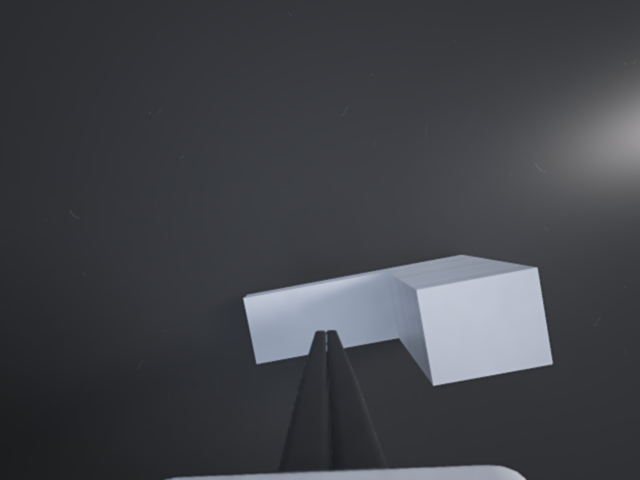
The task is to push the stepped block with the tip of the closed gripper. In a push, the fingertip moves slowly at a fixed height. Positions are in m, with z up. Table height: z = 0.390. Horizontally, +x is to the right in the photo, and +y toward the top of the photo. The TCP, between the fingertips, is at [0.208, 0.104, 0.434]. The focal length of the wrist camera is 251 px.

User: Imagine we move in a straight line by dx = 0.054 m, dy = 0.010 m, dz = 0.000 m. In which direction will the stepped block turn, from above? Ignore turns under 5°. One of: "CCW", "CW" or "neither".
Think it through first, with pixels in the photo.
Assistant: The push goes from [326, 338] to [427, 320].
In the photo, it goes mostly right.
The center of mass is at [418, 309]. Projected to the push's height, it's at [432, 319].
The push's line passes through the center of mass.
Pushing right, through the center of mass, slides it with almost no turn.
Answer: neither
